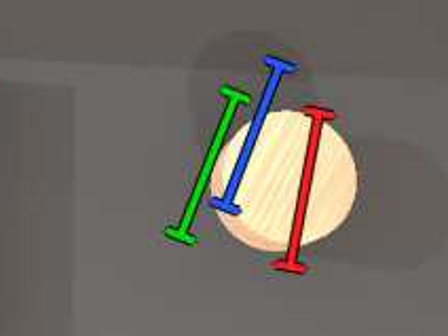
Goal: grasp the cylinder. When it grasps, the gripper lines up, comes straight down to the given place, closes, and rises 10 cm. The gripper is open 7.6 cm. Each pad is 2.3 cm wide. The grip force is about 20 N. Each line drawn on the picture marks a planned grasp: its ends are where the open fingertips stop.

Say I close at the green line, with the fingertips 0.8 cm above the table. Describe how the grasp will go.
It slips out as the fingers close.
